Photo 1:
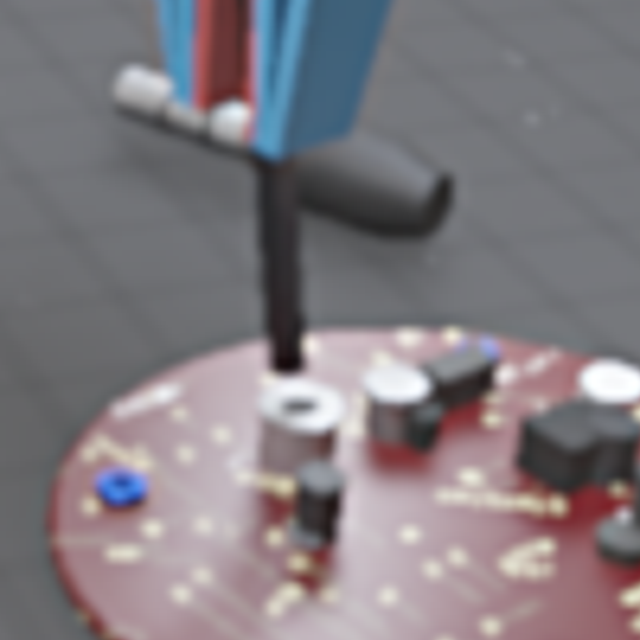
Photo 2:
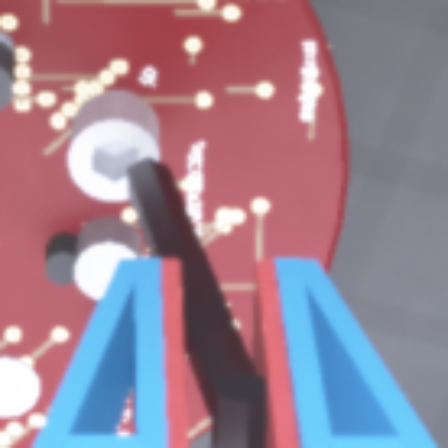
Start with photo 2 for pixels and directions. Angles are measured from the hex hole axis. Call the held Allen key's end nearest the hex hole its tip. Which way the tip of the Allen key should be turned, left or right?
It should be turned to the right.
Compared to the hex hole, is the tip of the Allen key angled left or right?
Left.
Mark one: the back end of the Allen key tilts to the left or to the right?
right
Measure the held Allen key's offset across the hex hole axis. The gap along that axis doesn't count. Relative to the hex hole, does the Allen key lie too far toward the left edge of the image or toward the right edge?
It lies too far toward the right edge.
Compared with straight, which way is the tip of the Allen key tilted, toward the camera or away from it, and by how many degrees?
Away from the camera, 3°
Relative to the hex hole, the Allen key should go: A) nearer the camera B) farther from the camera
A
